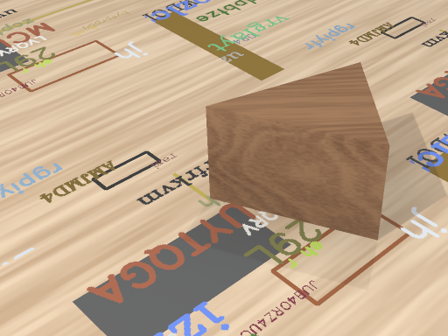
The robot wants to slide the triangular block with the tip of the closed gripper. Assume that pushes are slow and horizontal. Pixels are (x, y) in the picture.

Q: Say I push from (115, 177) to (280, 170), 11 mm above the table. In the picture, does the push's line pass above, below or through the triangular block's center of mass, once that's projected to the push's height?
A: Through it

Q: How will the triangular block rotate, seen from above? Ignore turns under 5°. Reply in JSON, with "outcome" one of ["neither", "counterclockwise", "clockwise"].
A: {"outcome": "neither"}
